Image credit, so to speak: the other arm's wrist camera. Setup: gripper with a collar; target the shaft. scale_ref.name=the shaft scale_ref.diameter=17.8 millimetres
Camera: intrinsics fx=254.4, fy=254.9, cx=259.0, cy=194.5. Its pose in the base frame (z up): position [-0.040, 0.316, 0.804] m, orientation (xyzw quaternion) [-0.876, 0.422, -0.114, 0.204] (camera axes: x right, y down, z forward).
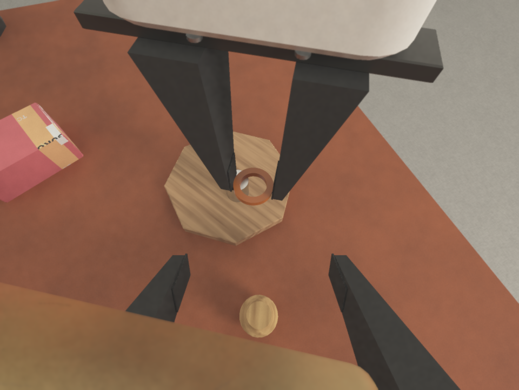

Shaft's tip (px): [236, 179]
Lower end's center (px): [253, 187]
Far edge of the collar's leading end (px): [252, 171]
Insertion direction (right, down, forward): [-0.03, 0.45, 0.89]
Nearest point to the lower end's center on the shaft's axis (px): [236, 179]
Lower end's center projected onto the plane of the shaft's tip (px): [253, 187]
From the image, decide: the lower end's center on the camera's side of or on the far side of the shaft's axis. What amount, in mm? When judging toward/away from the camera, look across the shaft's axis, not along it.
7.2 mm to the camera's side
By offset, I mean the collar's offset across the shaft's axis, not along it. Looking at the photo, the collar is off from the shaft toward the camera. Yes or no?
Yes
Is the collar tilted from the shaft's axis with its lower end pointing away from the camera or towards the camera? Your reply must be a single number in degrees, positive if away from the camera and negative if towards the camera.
0.0
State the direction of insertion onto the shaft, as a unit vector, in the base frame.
[0.00, 0.00, -1.00]
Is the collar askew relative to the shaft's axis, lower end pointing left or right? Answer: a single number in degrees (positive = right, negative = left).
0.0
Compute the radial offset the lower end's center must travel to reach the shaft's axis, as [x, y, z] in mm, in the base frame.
[-2.7, 13.7, 0.0]
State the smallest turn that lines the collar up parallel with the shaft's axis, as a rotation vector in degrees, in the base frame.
[0, 0, 0]
